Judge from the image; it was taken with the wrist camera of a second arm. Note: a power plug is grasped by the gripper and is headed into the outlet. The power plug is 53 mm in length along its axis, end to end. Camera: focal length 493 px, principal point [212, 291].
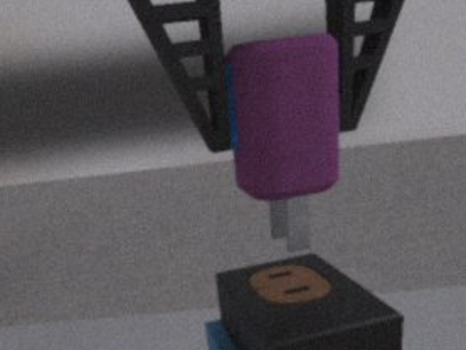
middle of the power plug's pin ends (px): [290, 243]
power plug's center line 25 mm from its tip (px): [285, 156]
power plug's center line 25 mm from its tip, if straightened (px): [285, 156]

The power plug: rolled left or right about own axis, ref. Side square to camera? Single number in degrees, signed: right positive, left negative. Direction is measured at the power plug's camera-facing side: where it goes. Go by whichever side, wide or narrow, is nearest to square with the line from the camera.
+22

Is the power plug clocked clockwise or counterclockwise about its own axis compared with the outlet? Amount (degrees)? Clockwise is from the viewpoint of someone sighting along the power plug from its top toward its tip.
0°
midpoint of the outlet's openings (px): [288, 282]
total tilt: 0°
